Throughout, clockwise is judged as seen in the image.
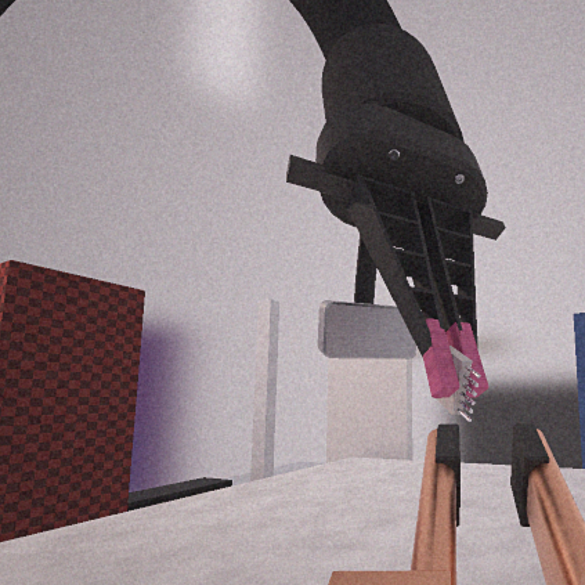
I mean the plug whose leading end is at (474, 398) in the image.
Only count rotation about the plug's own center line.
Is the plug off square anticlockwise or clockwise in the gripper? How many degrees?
anticlockwise, 4.5°
